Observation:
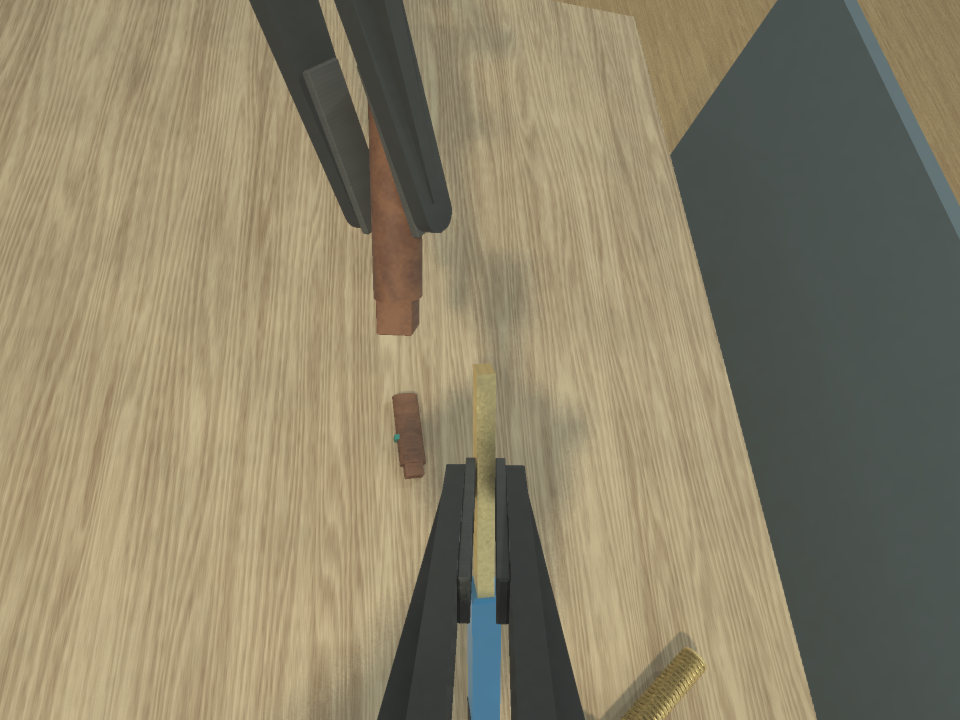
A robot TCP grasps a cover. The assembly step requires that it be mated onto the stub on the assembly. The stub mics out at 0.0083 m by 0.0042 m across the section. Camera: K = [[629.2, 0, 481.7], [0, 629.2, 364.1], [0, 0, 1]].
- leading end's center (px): (398, 329)
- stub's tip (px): (484, 368)
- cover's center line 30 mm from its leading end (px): (397, 218)
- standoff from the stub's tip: 1 mm
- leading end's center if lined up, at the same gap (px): (484, 364)
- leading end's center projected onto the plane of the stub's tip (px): (399, 333)
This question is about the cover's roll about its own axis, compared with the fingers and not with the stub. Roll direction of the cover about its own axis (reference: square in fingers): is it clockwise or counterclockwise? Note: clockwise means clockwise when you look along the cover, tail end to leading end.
counterclockwise
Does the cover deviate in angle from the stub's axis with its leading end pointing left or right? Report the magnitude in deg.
left, 1°
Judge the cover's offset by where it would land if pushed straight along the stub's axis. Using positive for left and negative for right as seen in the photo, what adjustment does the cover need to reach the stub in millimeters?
-21 mm
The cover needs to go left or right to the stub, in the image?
Right
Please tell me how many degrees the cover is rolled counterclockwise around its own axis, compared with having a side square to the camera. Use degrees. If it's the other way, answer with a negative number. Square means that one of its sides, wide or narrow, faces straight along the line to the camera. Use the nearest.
-11
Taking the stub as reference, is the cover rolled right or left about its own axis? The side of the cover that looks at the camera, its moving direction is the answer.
left
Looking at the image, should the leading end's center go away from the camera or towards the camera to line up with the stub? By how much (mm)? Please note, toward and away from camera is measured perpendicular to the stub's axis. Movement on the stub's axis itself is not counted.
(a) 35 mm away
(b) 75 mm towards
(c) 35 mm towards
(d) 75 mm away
c
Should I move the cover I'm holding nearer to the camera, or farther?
I should move it nearer.
